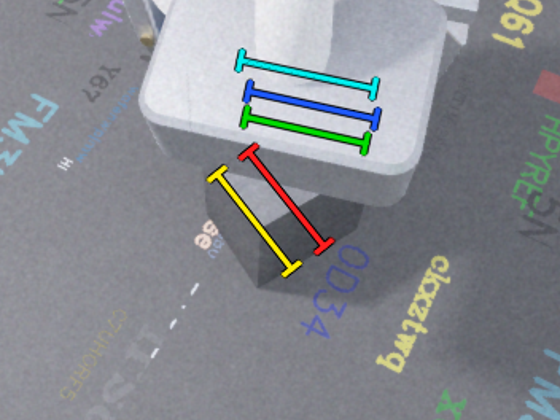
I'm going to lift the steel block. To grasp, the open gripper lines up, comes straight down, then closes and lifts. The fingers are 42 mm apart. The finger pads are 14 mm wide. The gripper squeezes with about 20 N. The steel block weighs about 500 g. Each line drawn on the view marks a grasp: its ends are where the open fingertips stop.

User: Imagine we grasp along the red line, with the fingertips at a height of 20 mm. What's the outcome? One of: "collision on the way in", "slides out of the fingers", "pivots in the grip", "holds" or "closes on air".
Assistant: holds
